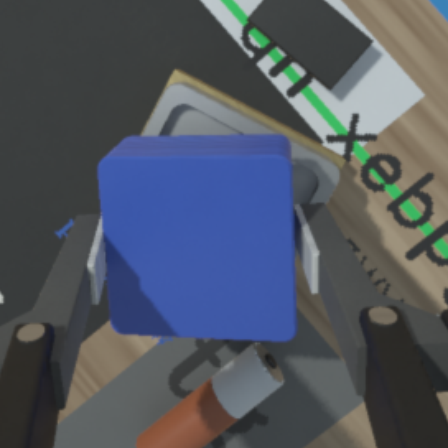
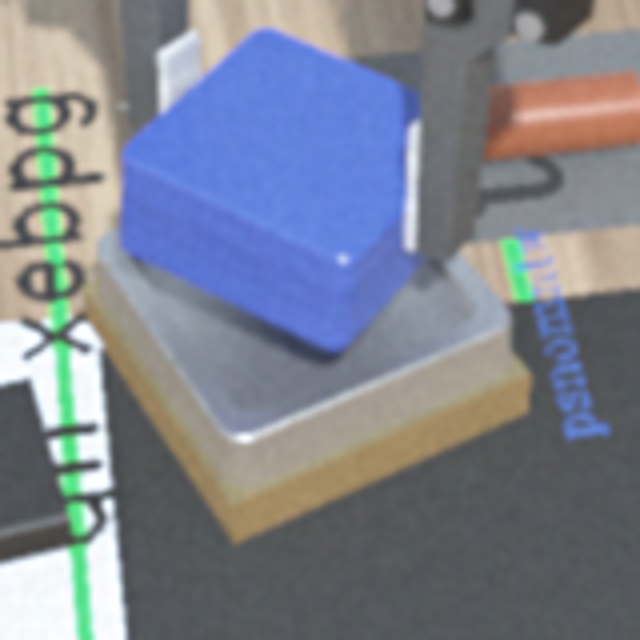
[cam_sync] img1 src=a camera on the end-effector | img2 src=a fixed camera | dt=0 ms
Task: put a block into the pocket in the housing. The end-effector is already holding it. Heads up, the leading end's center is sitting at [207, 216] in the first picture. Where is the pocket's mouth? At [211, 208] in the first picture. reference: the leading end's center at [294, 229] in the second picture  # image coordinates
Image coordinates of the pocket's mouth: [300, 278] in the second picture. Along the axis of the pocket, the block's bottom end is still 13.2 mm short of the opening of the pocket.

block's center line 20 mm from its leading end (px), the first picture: [196, 249]
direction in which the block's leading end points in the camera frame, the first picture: [0.16, -0.16, 0.97]
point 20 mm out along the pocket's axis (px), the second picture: [296, 195]
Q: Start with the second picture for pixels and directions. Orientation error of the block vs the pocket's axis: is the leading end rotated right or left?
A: left
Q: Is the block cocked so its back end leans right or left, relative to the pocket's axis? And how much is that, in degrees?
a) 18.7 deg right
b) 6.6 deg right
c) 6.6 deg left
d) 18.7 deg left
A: b
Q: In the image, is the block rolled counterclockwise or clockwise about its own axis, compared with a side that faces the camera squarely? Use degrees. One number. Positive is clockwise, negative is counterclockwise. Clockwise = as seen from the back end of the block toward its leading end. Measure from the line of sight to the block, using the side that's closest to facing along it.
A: +27.8
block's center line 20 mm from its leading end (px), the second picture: [304, 138]
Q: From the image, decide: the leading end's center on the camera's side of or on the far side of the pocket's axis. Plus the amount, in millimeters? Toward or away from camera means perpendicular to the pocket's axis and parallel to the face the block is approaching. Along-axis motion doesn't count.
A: camera's side, 1.1 mm
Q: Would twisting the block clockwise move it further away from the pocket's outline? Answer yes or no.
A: No
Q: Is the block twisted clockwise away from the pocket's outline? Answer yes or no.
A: No
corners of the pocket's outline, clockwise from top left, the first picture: [177, 98], [324, 176], [246, 318], [104, 239]
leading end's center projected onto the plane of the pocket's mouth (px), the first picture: [211, 204]
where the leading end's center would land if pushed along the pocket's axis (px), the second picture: [297, 283]
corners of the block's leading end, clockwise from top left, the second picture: [115, 246], [255, 115], [466, 212], [338, 354]
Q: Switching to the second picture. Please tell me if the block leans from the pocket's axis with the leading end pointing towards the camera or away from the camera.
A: towards
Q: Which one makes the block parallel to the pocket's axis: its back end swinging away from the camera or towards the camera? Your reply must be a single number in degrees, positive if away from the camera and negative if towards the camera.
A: -3.3
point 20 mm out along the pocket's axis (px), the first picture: [206, 228]
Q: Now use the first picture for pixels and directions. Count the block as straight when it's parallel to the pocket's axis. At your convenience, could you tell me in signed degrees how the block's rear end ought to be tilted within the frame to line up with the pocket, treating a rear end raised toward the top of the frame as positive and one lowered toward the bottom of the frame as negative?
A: +6.5°
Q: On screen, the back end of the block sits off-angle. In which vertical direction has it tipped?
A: Down
